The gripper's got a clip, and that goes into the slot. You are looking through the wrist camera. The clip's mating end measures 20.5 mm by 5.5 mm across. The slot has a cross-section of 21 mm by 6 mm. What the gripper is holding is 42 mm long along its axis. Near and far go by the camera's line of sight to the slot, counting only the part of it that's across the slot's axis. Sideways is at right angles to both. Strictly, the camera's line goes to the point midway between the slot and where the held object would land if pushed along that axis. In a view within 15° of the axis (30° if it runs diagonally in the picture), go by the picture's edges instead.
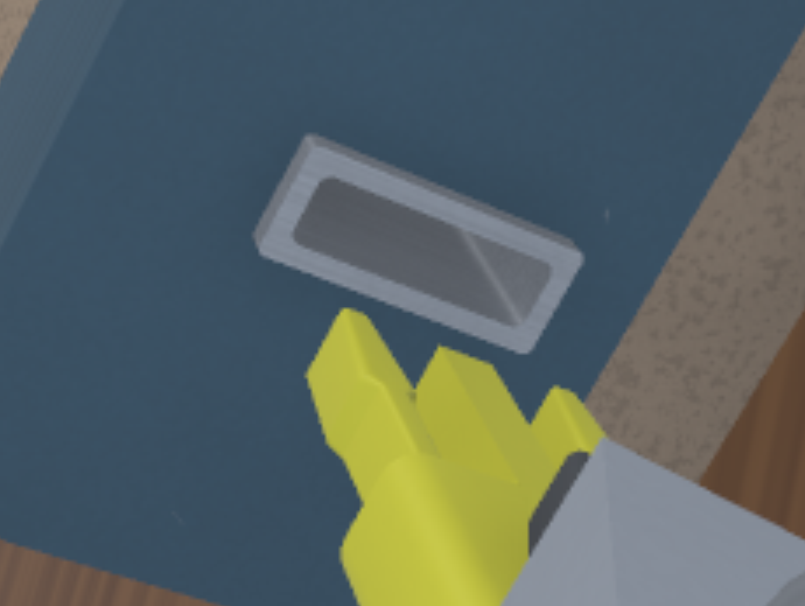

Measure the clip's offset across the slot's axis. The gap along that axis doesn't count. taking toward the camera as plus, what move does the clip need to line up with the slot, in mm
-3.9 mm
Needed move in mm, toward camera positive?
-3.9 mm
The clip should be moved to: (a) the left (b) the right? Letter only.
b
